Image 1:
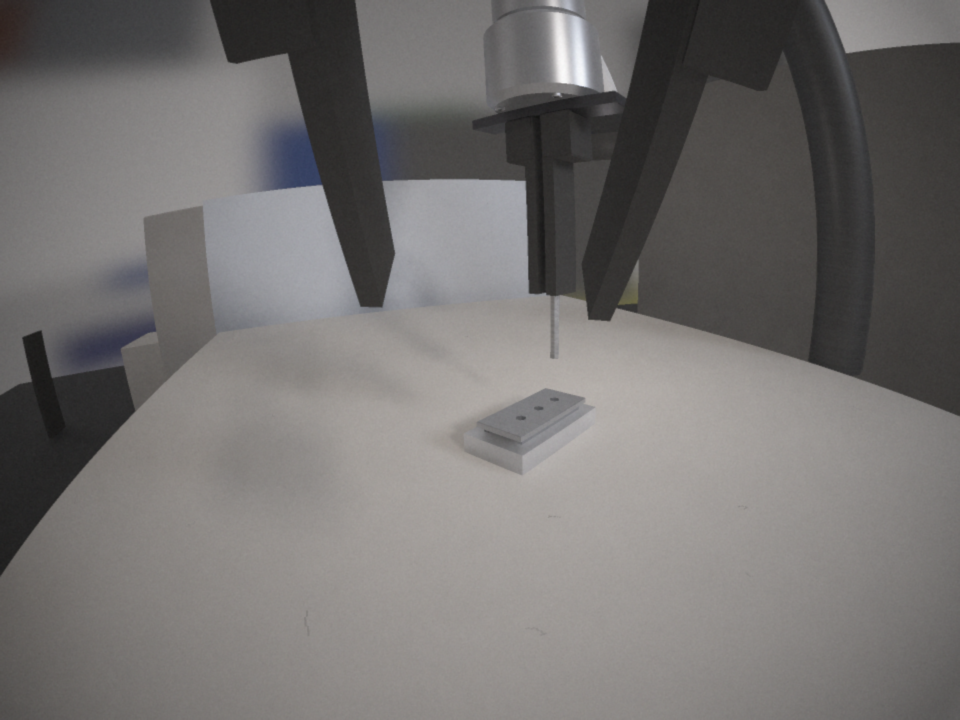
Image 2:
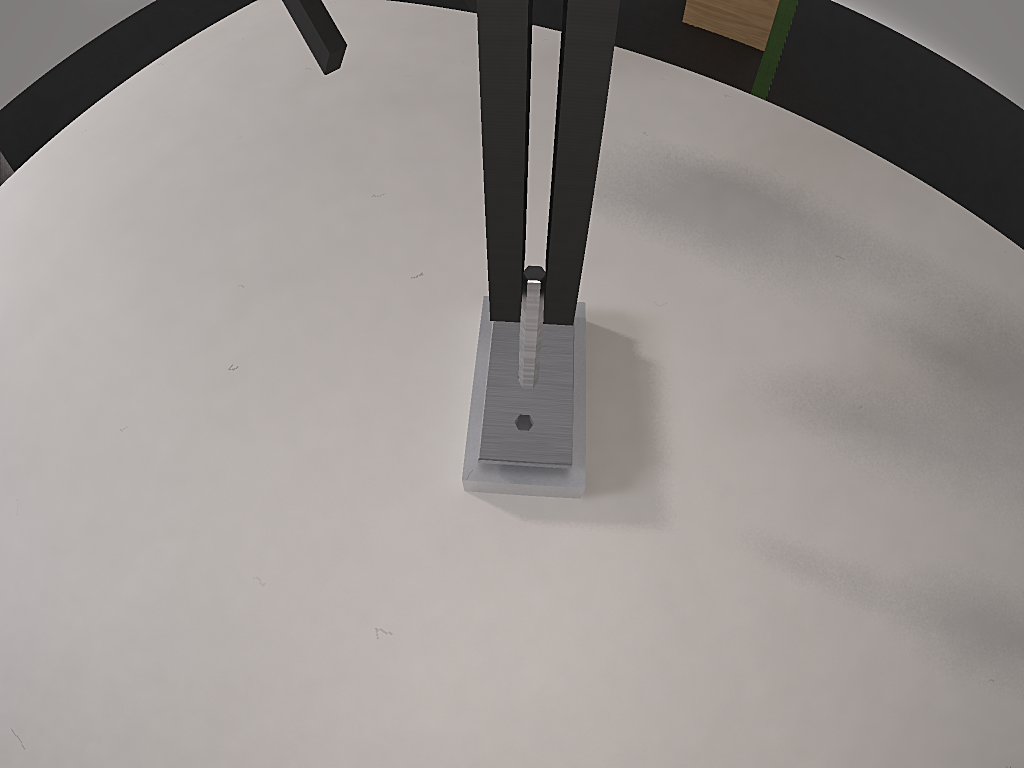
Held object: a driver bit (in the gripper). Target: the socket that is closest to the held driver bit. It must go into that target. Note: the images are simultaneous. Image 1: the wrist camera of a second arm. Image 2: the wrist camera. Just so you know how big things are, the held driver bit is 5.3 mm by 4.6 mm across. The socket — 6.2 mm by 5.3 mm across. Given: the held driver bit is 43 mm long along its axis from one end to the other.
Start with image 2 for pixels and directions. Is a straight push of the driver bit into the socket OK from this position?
Yes. It's lined up and straight, so push it straight in.
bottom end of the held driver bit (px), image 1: [554, 358]
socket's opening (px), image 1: [554, 399]
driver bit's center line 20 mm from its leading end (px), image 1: [554, 322]
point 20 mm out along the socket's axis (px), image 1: [555, 365]
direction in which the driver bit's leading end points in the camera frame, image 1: [0.04, 0.96, 0.29]
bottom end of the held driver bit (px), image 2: [528, 381]
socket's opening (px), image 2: [524, 422]
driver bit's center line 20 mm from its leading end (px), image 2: [530, 339]
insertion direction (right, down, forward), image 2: [-0.01, 0.49, 0.87]
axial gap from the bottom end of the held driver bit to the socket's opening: 25 mm
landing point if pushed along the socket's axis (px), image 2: [525, 421]
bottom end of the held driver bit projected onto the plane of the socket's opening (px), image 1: [553, 399]
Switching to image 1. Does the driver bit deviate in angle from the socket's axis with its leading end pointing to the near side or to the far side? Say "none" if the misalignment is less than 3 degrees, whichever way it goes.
none
